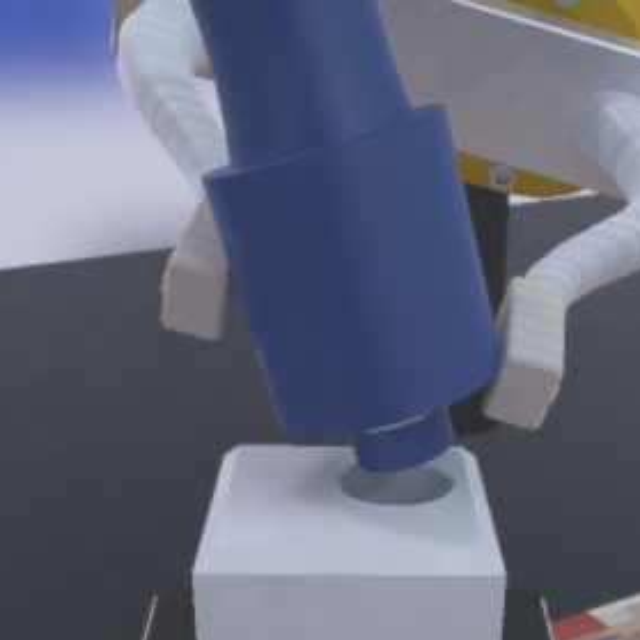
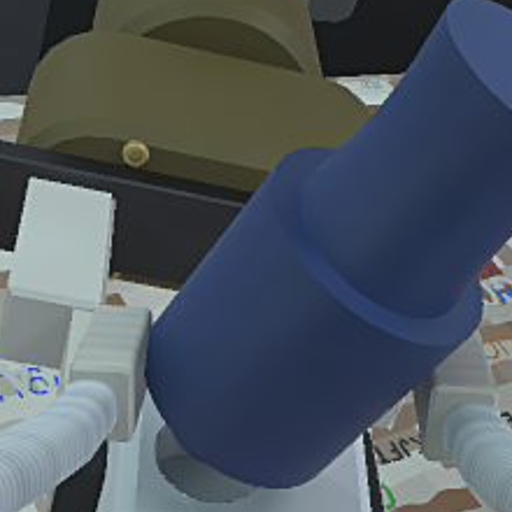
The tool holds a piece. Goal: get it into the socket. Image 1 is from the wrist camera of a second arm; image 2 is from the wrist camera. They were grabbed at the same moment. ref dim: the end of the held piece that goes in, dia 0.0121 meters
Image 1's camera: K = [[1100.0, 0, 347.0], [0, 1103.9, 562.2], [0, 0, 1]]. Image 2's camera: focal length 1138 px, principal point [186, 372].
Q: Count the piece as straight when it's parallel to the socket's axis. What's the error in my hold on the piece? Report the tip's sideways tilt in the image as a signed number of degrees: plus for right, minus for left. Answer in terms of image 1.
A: 16°
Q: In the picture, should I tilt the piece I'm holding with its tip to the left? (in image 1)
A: Yes
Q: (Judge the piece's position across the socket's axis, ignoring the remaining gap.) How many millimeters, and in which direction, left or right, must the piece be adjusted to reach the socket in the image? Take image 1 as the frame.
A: 1.2 mm, left
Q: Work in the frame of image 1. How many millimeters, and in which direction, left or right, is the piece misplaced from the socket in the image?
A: 1.2 mm, right
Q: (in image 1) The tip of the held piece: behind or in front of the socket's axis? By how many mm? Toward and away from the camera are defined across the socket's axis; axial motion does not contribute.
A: in front, 1.0 mm
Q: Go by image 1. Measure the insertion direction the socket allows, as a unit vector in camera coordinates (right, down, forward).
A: [0.00, 0.89, 0.46]
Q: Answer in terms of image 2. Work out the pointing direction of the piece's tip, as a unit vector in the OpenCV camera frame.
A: [-0.49, 0.57, 0.66]
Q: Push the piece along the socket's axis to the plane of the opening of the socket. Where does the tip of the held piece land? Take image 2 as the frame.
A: [199, 449]
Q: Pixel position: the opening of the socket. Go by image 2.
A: [208, 457]
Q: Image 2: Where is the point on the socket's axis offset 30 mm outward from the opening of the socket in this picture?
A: [275, 287]
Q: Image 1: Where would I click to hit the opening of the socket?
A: [394, 481]
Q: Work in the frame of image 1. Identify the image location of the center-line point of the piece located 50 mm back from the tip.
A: [284, 3]
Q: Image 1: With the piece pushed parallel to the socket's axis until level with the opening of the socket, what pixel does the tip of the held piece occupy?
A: [405, 484]
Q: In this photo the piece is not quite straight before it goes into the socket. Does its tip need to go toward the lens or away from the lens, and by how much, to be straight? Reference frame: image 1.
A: Away from the lens, 2°
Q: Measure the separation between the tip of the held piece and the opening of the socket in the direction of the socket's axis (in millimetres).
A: 4.2 mm
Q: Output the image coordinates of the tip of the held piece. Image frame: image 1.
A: [406, 452]
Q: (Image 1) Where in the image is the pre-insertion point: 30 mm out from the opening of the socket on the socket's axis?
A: [401, 230]
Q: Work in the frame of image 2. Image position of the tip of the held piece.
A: [207, 428]
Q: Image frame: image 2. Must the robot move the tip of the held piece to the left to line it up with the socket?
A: no
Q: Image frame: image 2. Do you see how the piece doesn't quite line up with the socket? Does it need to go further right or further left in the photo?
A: It needs to go further right.
